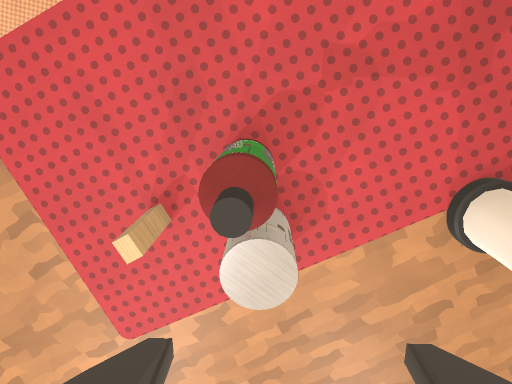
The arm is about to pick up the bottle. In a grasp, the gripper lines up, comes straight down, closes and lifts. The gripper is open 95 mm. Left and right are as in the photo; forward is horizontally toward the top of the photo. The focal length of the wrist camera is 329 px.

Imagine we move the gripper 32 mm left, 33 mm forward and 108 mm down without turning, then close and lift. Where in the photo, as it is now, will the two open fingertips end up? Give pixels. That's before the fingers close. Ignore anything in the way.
(166, 198) and (301, 199)

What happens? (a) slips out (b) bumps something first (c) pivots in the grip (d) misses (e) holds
e

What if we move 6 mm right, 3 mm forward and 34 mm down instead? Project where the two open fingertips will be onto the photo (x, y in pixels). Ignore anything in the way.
(201, 295) and (389, 298)

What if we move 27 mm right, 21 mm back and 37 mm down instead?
(244, 332) and (423, 336)

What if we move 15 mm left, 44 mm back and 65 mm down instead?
(182, 331) and (331, 335)

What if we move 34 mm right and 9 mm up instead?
(255, 364) and (505, 371)

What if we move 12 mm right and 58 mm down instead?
(221, 276) and (385, 279)
